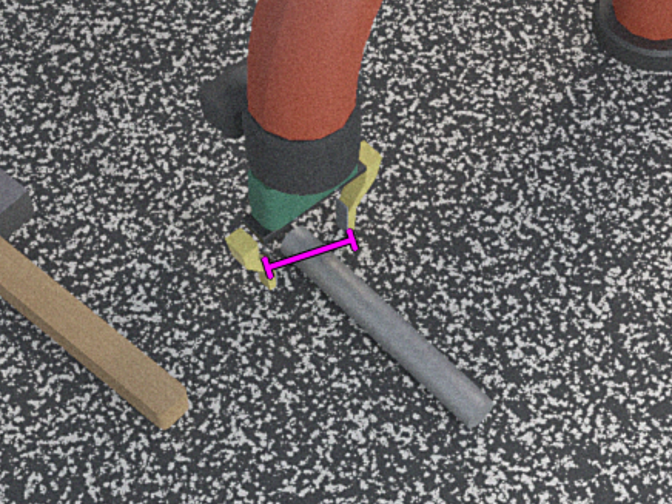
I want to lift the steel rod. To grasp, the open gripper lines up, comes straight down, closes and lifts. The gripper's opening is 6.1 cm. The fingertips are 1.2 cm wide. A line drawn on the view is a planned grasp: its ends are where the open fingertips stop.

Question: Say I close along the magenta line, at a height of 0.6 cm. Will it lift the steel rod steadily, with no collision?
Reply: No.
